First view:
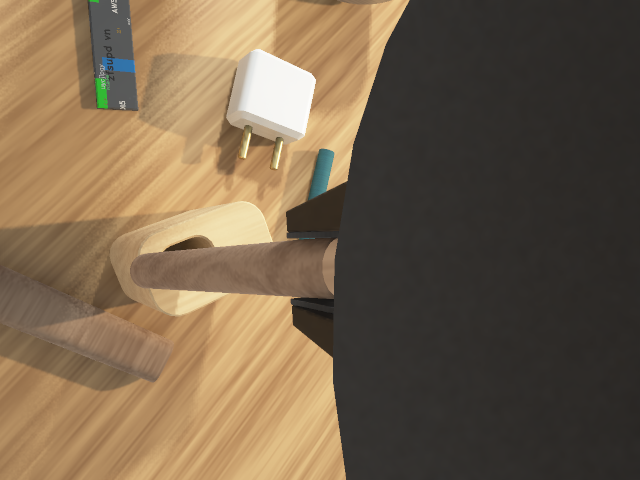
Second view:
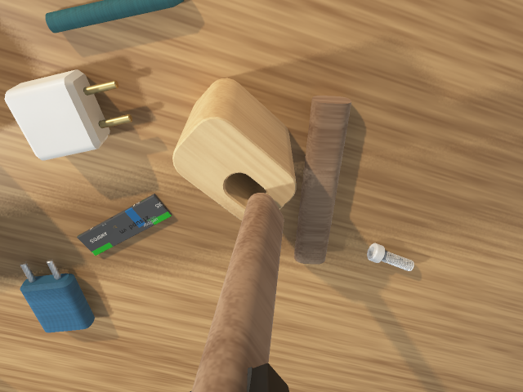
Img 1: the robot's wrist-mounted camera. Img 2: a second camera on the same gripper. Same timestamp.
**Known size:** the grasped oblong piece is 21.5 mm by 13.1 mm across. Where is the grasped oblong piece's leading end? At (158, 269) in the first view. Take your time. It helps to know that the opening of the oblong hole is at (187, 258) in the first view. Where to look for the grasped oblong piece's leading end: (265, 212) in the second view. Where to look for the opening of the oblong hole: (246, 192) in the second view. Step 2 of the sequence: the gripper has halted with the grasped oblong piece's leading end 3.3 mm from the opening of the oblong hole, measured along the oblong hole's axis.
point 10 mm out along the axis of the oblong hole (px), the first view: (195, 258)
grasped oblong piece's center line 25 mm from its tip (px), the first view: (187, 269)
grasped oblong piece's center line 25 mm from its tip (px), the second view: (260, 240)
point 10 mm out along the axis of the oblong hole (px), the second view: (245, 203)
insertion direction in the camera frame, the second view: [0.00, -0.52, 0.86]
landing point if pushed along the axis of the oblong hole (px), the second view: (265, 208)
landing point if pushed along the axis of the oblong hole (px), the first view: (156, 269)
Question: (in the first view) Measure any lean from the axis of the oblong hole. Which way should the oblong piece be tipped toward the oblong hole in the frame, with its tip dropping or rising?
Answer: rising
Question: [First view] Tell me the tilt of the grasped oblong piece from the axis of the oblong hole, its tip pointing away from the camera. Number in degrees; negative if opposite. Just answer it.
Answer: -7
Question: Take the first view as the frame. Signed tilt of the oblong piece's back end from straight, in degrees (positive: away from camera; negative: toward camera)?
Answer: +7°
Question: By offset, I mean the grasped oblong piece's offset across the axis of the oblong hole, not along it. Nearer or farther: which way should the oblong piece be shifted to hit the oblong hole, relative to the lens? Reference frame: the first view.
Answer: Farther
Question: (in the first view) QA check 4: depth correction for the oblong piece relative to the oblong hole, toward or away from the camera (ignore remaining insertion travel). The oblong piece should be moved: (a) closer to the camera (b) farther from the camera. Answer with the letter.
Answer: b
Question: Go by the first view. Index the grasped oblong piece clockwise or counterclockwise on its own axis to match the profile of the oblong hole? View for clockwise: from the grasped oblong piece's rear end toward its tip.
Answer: counterclockwise
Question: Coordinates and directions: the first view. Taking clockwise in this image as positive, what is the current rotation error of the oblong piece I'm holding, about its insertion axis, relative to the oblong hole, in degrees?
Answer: +17°
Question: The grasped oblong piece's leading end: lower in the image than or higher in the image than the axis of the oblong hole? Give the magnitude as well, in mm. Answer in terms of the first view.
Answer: 6 mm lower
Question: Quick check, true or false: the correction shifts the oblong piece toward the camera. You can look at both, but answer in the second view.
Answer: True
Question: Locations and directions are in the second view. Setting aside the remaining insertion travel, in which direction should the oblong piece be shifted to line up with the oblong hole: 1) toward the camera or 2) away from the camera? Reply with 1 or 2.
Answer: 1
